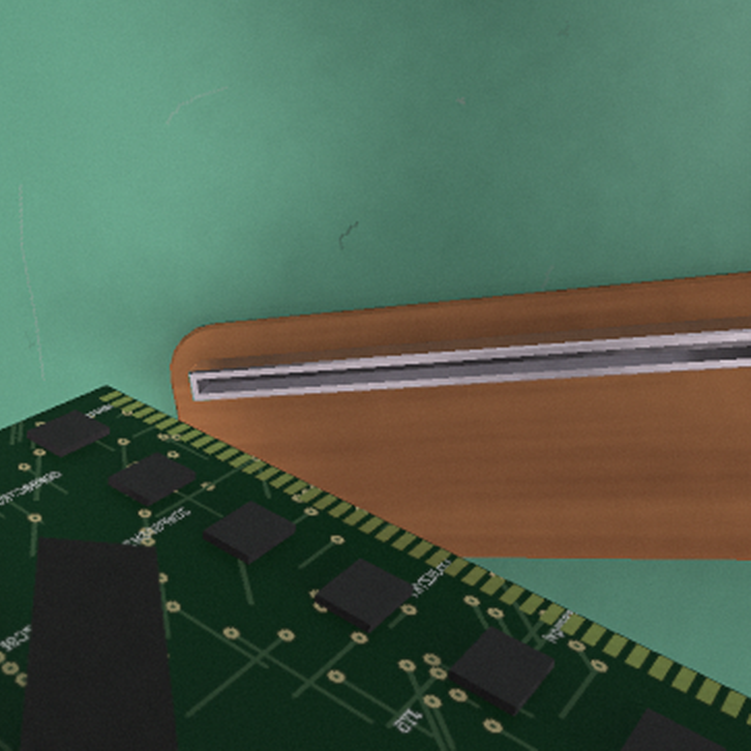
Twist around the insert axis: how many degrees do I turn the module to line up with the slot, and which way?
19°, counterclockwise

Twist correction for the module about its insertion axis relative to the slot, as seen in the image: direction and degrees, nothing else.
counterclockwise 19°

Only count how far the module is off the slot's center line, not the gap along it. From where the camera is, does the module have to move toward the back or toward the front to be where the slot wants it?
front

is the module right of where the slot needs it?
no

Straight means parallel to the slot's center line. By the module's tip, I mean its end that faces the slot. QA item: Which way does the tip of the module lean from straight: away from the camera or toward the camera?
The tip leans 6° toward the camera.

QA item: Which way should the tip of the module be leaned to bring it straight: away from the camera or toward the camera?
The tip should be leaned 6° away from the camera.

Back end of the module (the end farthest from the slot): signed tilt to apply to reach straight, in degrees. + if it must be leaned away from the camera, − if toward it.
-6°

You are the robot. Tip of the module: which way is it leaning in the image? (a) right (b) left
a

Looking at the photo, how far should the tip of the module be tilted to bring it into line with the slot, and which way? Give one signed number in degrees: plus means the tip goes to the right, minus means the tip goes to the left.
-19°

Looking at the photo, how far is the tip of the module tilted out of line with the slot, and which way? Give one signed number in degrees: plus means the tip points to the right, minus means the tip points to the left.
19°
